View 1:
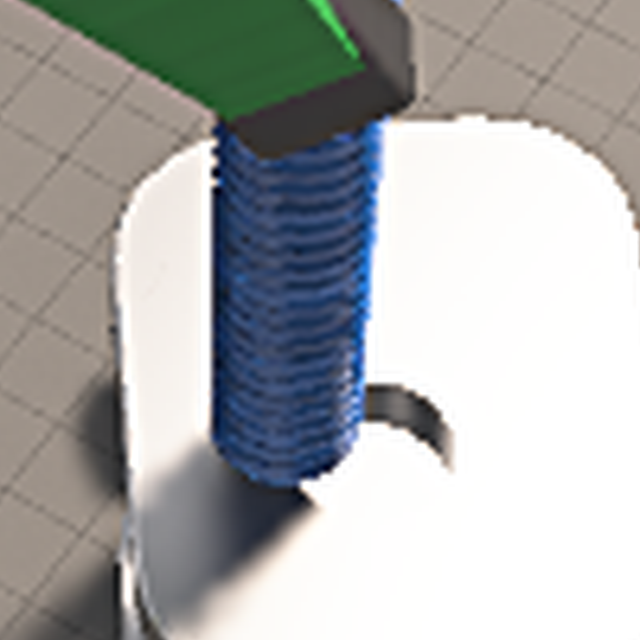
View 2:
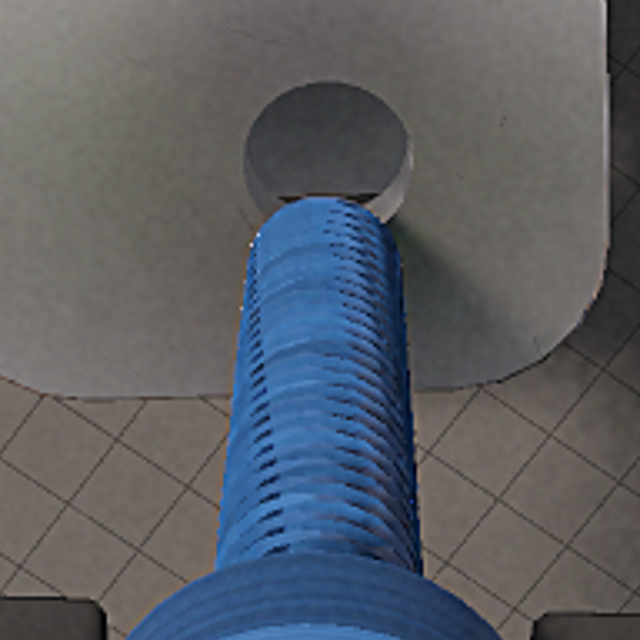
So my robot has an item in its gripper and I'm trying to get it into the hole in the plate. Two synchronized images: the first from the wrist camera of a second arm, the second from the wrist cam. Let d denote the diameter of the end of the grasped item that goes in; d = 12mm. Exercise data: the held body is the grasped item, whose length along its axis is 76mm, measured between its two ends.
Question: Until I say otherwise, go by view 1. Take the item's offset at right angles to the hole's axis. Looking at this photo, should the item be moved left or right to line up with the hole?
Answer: It should be moved right.

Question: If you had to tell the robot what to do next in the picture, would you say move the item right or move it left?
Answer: I'd say move it right.
